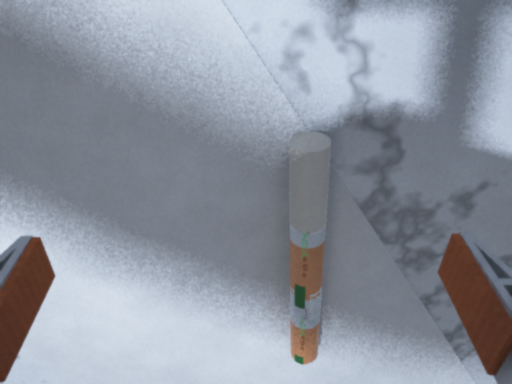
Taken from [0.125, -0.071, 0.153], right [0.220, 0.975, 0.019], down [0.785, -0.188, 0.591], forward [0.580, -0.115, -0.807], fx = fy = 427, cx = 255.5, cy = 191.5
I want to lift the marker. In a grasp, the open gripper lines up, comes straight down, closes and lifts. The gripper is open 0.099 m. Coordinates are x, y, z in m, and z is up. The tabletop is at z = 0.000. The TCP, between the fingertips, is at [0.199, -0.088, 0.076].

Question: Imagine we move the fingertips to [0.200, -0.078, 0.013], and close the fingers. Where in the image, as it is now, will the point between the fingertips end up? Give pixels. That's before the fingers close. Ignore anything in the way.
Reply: [276, 132]

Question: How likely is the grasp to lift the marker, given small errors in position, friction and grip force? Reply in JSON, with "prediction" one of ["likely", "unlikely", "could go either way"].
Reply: {"prediction": "unlikely"}

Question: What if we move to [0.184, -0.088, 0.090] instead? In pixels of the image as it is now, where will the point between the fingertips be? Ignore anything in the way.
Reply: [231, 254]

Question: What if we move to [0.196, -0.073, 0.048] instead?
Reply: [294, 172]

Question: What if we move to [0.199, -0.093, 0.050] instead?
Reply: [233, 196]

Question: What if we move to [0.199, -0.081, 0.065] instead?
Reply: [272, 222]

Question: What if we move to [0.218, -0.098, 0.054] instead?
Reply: [232, 254]

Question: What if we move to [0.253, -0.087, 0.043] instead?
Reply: [283, 293]

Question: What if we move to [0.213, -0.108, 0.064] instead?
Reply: [193, 274]
